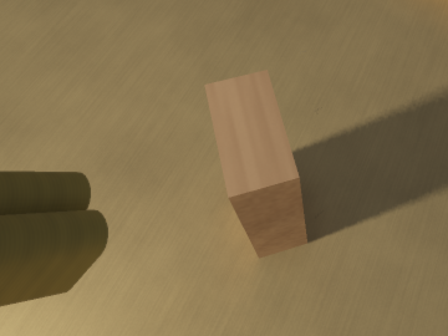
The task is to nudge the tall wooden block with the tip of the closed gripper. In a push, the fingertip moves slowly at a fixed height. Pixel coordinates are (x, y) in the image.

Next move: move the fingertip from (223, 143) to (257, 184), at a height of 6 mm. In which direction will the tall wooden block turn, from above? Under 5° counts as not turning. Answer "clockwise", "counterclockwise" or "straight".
straight
